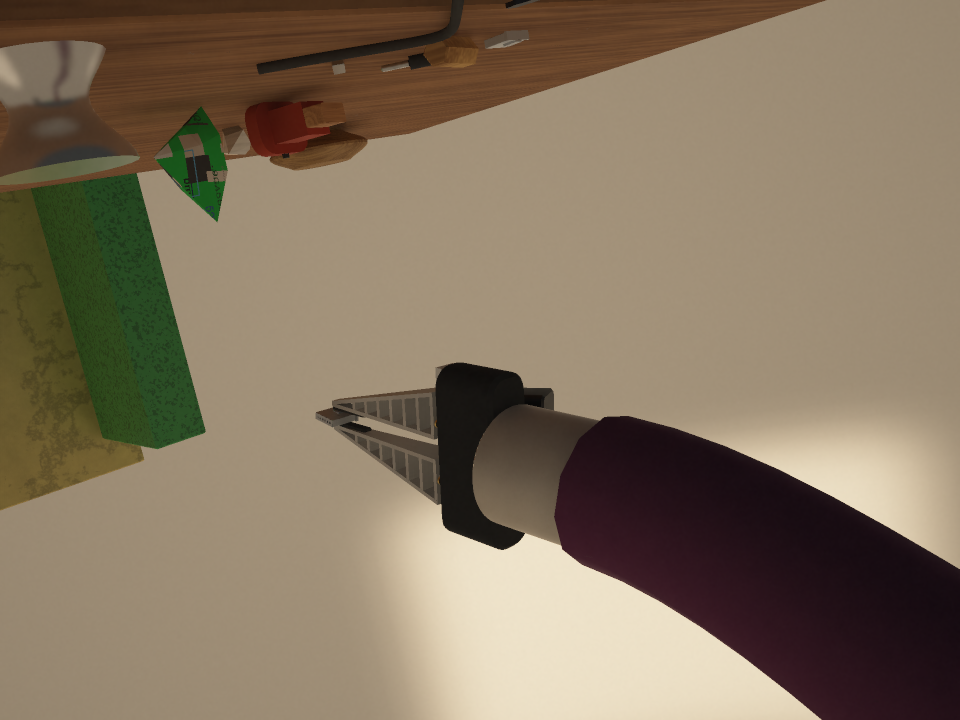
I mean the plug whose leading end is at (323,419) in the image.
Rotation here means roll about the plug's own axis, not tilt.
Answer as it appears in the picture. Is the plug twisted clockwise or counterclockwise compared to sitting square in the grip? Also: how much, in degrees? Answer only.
Clockwise, 8 degrees

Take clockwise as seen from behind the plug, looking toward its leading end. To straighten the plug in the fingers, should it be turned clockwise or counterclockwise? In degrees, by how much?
Clockwise, 8 degrees
